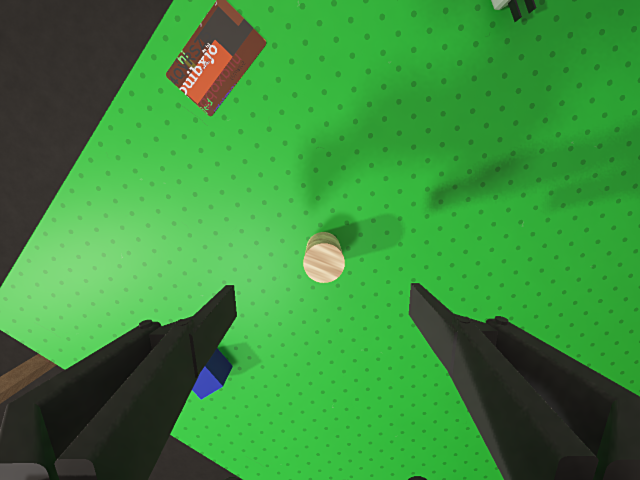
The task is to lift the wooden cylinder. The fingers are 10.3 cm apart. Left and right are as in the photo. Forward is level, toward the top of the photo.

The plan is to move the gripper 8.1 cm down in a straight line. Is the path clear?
Yes.
